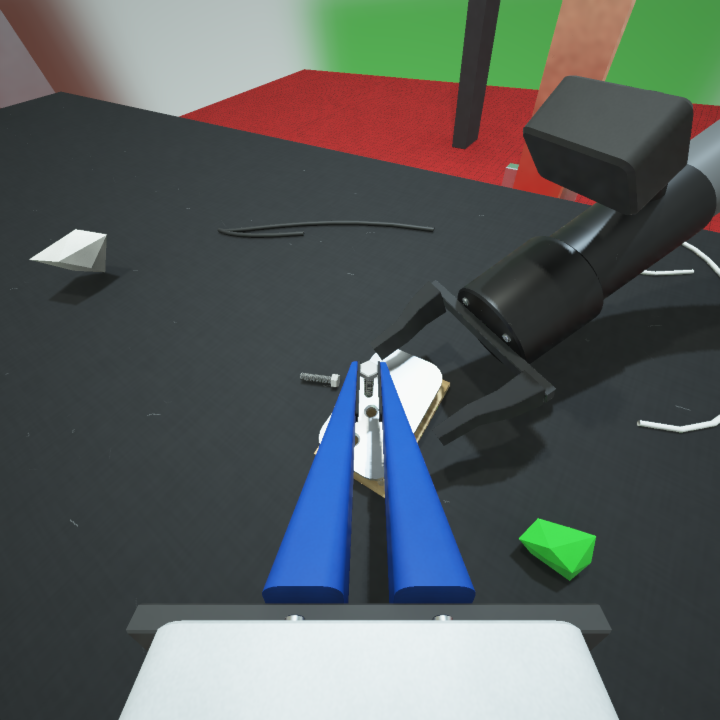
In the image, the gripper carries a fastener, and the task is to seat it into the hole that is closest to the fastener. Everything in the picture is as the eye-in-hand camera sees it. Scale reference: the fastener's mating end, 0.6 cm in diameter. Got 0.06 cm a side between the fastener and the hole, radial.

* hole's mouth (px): (371, 411)
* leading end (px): (368, 394)
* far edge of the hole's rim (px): (369, 406)
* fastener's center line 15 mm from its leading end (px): (368, 381)
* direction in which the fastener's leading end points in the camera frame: [0.00, 0.56, 0.83]
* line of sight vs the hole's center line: 26 degrees
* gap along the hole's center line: 14 mm
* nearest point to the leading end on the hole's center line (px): (368, 401)
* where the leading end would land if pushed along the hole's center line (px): (371, 404)
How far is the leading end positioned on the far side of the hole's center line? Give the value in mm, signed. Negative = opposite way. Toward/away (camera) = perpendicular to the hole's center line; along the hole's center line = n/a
5
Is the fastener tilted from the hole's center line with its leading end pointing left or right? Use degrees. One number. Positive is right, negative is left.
-6
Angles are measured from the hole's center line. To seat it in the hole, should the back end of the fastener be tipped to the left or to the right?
left
